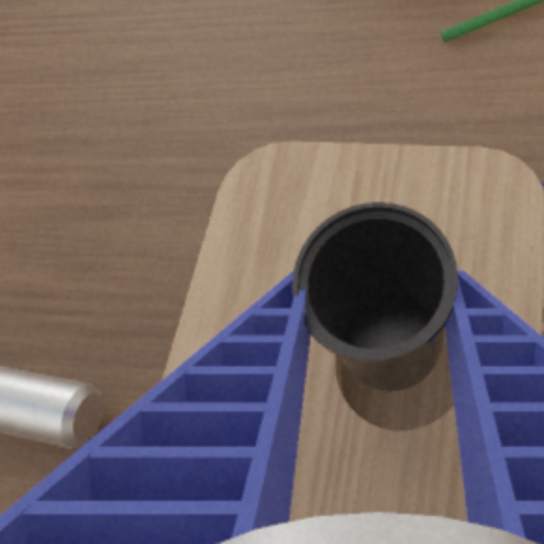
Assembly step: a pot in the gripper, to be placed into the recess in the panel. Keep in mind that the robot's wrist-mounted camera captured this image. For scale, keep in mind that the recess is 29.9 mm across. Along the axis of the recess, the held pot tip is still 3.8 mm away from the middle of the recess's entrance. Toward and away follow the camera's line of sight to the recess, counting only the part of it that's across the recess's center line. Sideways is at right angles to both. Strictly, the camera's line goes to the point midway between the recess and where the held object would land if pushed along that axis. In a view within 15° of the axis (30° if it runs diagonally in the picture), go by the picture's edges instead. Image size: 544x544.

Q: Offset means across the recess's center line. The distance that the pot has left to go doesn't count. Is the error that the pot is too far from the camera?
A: Yes
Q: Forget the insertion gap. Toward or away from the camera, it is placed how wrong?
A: Too far away from the camera
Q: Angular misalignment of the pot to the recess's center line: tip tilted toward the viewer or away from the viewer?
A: Away
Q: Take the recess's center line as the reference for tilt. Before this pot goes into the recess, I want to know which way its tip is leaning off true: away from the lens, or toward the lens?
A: Away from the lens
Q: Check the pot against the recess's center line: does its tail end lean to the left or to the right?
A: Right
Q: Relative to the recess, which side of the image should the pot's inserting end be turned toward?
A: Right
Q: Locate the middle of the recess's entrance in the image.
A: [402, 359]
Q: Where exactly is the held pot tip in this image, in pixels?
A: [391, 339]
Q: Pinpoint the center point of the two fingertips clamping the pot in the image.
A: [378, 296]
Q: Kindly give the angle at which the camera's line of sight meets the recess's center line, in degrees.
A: 21
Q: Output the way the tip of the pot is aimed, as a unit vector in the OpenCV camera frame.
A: [0.10, 0.55, 0.83]
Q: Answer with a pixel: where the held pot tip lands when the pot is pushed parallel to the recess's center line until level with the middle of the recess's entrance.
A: [393, 345]
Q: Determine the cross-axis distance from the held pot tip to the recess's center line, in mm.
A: 3.8
